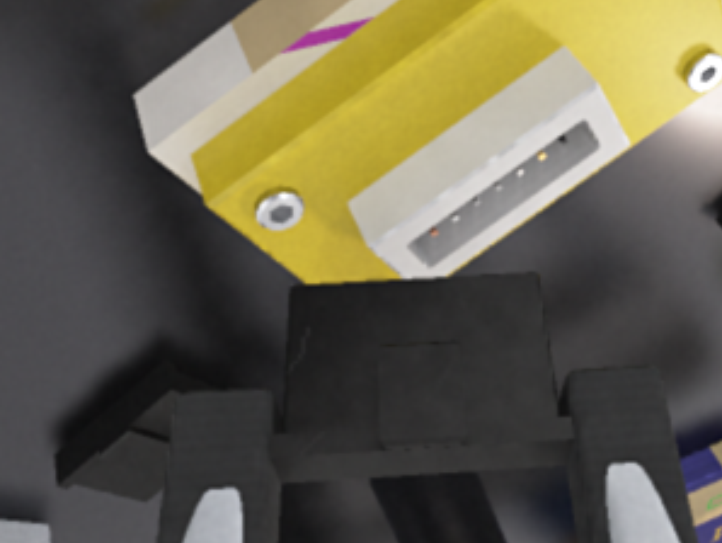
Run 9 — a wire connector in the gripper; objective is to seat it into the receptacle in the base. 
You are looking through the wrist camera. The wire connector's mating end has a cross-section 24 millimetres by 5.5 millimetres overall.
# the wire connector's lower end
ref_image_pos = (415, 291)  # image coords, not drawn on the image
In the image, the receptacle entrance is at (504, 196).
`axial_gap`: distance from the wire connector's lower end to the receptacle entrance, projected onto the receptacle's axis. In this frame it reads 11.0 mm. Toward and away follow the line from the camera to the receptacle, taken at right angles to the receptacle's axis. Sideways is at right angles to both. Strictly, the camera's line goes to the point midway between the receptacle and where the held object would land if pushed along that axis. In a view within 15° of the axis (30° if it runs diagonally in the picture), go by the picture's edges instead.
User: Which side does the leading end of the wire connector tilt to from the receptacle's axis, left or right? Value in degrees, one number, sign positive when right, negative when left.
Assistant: +20
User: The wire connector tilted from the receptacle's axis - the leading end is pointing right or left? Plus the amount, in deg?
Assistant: 20 degrees right
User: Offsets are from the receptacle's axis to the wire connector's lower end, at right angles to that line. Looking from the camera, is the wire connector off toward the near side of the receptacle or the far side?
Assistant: Near side
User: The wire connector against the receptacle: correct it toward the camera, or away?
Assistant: away
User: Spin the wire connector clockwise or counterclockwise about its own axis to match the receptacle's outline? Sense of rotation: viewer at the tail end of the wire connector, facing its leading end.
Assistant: counterclockwise
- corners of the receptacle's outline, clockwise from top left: (404, 246), (585, 117), (602, 147), (429, 269)
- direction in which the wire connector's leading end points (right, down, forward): [-0.07, -0.80, 0.60]
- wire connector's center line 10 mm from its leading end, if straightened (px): (454, 369)
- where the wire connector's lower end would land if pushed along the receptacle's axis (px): (379, 218)
